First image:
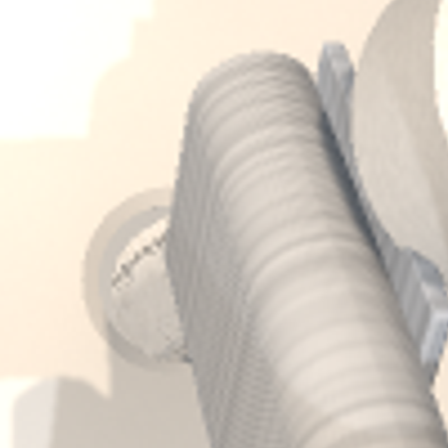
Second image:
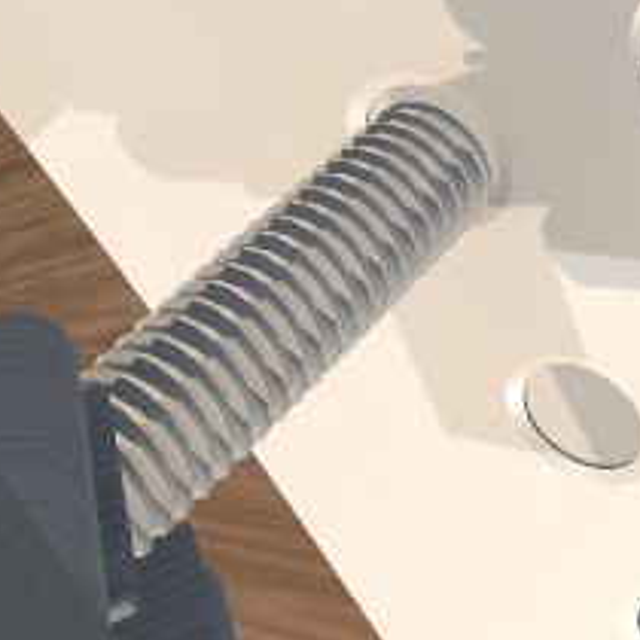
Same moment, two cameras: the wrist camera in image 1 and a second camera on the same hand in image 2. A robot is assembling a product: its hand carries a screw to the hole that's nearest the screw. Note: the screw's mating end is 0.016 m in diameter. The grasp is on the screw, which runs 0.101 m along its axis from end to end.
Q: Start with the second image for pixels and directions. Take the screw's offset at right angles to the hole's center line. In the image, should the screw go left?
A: Yes
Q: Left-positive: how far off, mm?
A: -1.0 mm
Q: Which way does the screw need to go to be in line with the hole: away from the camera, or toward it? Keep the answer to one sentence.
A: It needs to go away from the camera.
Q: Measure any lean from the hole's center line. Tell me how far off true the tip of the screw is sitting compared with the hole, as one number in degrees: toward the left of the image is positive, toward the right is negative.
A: -4.4°
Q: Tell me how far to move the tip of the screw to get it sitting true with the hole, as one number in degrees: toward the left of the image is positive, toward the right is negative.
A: 4.4°
